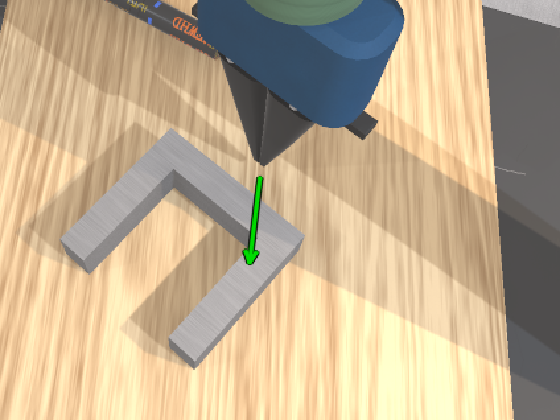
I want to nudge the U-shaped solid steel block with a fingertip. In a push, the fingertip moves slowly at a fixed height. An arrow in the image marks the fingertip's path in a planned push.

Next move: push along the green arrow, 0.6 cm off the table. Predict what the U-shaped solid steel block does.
It slides, and turns clockwise by about 20° (seen from above).
